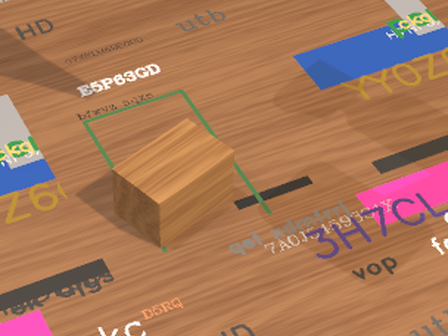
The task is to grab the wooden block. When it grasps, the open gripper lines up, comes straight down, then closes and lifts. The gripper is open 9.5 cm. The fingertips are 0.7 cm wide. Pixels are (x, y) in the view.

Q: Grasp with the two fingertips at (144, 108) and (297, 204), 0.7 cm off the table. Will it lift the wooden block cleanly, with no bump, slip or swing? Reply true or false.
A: false
